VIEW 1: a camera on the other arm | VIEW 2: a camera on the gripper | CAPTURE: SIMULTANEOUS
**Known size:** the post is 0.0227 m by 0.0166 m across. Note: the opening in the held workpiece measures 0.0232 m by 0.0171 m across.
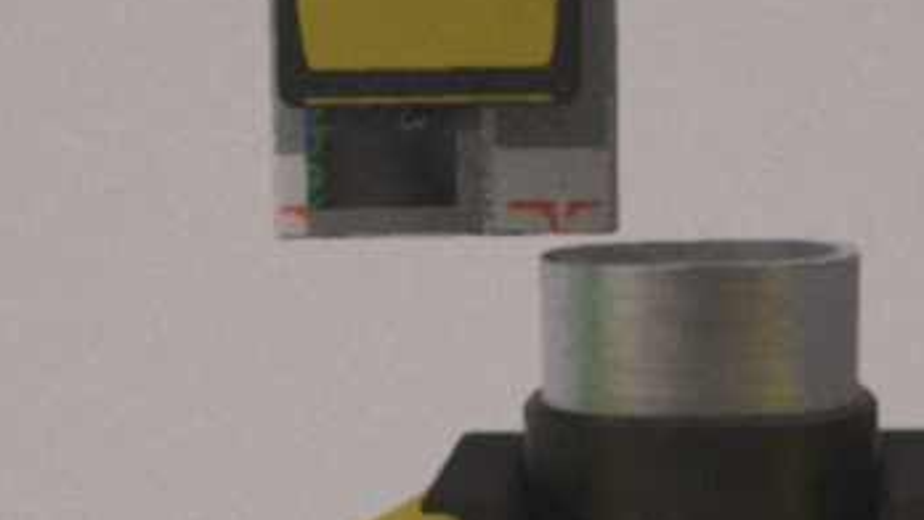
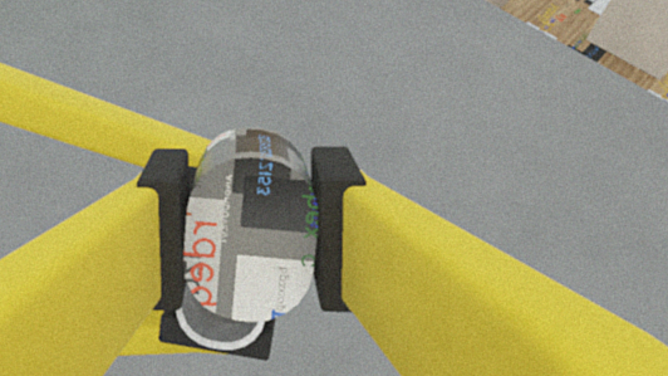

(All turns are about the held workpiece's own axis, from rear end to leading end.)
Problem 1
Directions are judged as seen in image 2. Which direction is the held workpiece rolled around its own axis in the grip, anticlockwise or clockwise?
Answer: Clockwise
